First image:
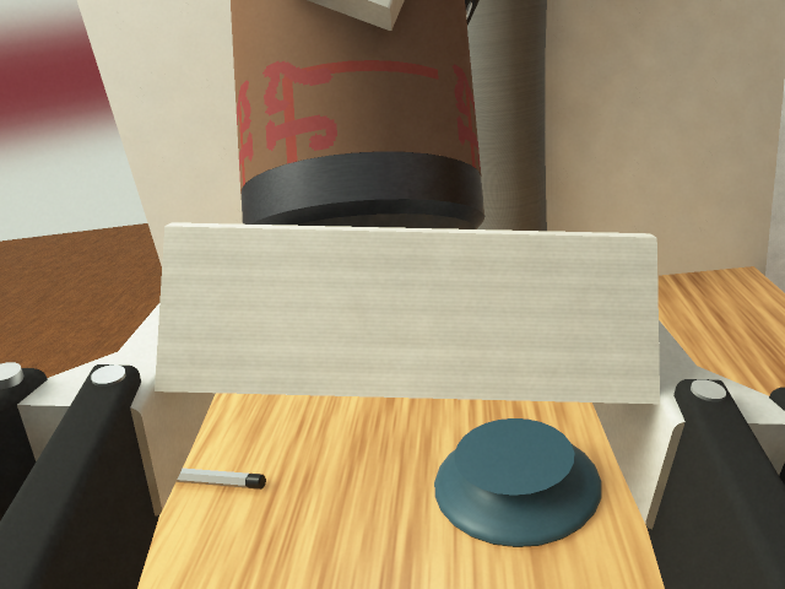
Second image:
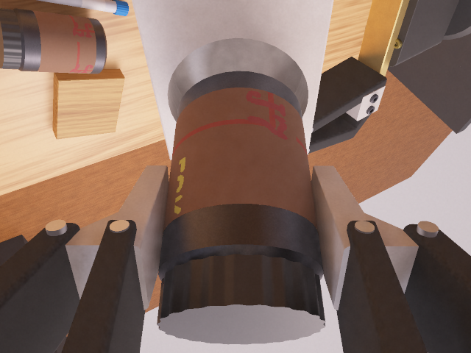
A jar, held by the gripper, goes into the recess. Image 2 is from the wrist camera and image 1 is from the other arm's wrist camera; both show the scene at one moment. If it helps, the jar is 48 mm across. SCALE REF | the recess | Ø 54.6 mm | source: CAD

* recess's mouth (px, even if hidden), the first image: (384, 258)
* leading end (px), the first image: (365, 240)
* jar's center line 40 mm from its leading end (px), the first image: (351, 50)
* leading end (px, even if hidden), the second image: (239, 116)
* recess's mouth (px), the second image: (237, 102)
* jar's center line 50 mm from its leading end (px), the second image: (240, 231)
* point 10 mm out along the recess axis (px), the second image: (237, 119)
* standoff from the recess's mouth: 4 mm
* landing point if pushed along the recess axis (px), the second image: (239, 110)
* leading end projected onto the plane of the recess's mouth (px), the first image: (365, 257)
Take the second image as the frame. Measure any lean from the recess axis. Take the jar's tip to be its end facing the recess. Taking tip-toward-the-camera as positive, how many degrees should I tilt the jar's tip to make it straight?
-5.8 degrees
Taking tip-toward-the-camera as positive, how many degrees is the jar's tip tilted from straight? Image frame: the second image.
5.8 degrees
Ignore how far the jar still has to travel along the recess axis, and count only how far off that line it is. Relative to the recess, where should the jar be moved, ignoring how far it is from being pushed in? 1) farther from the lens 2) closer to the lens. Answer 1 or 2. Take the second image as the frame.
2
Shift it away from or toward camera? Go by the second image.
Toward
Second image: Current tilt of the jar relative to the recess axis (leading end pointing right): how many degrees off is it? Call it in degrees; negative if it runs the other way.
-0.1
